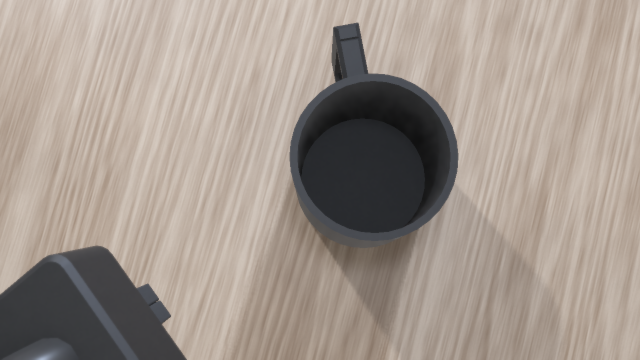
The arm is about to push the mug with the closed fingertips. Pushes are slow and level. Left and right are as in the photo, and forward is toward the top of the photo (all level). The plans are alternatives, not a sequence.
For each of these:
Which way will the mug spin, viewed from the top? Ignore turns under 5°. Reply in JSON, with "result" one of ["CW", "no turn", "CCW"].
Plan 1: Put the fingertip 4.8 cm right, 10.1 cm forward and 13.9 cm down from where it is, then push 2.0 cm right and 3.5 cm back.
{"result": "CCW"}
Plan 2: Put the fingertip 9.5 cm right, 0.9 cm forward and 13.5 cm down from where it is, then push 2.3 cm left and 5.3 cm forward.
{"result": "CW"}
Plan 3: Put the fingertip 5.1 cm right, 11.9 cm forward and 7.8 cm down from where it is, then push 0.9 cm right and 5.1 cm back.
{"result": "CCW"}
